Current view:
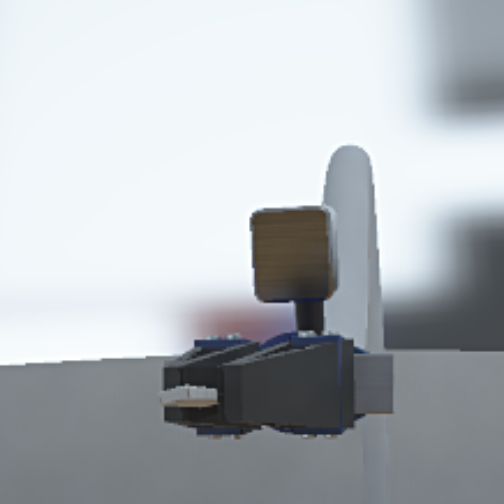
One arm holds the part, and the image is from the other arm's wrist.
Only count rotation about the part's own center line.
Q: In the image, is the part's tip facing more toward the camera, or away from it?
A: Toward

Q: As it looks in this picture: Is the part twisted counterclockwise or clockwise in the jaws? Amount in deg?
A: Counterclockwise, 11 degrees

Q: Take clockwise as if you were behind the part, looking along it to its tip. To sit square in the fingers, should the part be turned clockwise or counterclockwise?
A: Counterclockwise
